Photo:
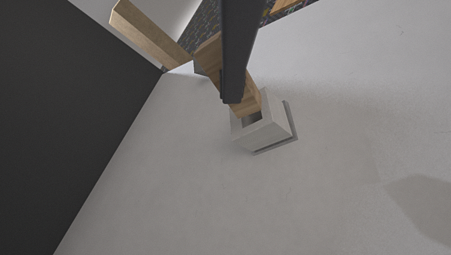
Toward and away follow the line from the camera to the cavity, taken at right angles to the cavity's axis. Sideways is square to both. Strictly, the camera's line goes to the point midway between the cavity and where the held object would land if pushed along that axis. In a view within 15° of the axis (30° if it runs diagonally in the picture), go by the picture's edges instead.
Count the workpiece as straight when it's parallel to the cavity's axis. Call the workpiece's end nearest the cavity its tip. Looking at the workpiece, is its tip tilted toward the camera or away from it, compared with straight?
toward
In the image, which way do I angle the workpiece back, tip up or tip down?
Tip up
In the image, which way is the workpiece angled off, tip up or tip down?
Tip down
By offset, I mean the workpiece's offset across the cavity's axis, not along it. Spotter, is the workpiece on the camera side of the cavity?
Yes
